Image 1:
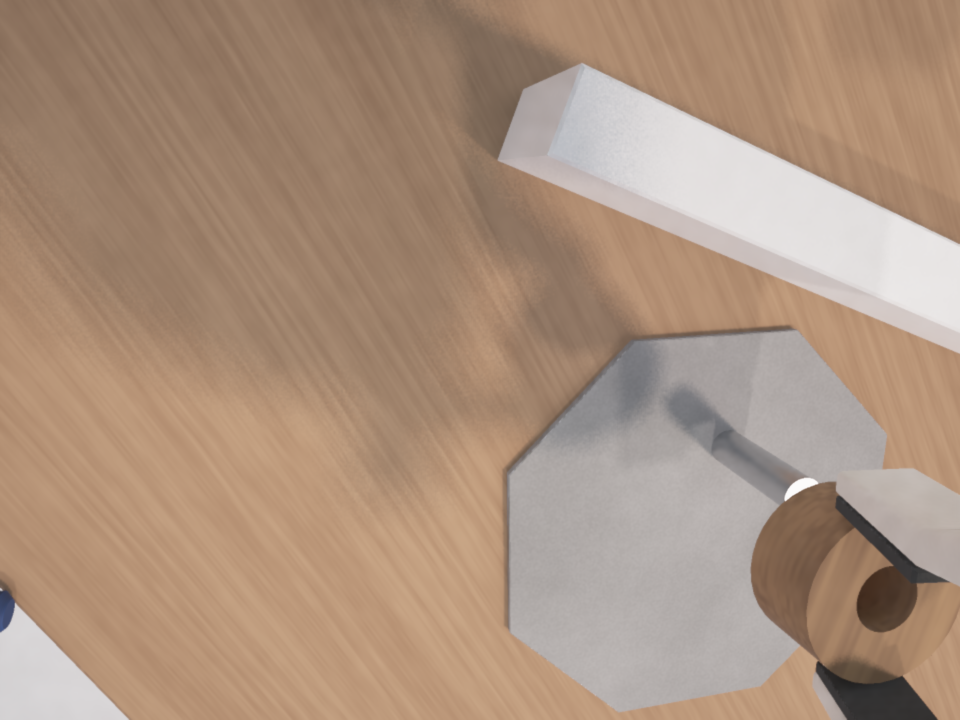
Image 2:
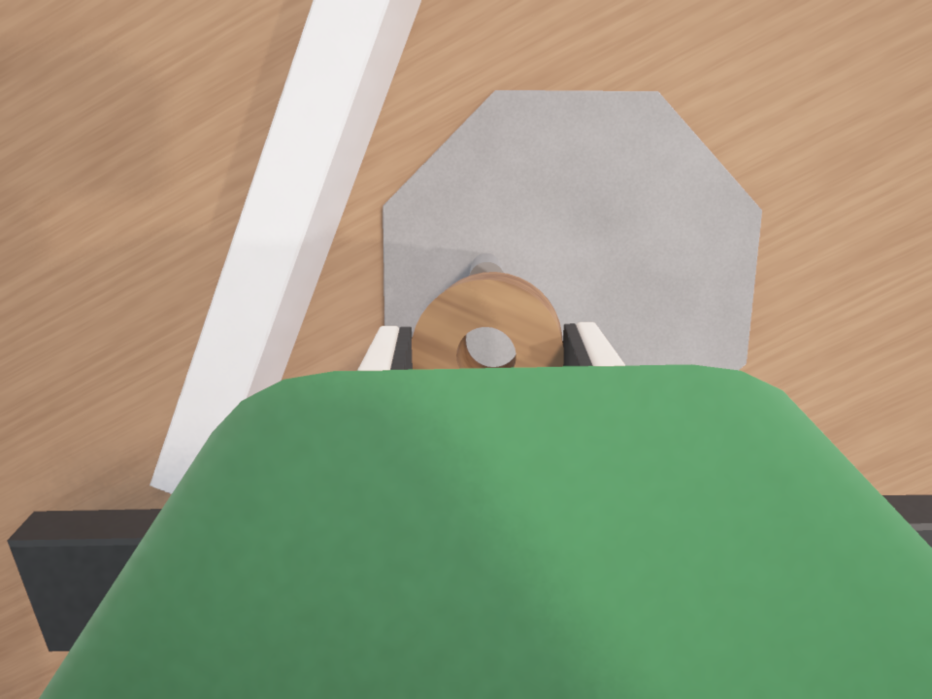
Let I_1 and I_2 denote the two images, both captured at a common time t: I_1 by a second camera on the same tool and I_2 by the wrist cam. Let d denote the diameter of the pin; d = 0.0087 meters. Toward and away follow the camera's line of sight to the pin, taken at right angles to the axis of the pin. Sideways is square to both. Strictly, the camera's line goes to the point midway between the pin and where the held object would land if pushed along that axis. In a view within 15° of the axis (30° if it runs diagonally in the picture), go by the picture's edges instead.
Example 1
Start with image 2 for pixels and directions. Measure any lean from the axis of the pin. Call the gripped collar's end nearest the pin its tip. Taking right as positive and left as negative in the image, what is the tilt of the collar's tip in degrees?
5.7°
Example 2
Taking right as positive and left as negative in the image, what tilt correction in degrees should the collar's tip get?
-5.7°
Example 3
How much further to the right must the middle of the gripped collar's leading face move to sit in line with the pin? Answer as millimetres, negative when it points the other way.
-1.2
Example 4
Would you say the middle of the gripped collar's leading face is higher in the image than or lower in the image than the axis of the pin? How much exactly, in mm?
10.8 mm lower
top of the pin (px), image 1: x=803, y=497
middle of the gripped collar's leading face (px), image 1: x=822, y=558
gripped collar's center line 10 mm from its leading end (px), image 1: x=862, y=583
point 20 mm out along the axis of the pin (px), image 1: x=873, y=544
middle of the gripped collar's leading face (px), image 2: x=492, y=340
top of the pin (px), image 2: x=487, y=280
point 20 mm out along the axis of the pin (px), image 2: x=487, y=290
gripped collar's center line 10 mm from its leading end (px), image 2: x=488, y=350
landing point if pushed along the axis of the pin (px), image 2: x=491, y=324
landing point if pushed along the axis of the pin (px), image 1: x=757, y=508
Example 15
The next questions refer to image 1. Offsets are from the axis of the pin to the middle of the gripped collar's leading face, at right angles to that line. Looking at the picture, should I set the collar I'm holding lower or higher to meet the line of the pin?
higher
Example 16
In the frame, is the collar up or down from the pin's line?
It's down from the line in the frame.
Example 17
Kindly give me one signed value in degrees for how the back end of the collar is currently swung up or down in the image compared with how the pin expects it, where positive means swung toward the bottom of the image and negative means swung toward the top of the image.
-4.5°
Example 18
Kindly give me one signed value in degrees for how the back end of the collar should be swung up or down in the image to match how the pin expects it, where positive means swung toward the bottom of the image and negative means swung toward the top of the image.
+4.5°
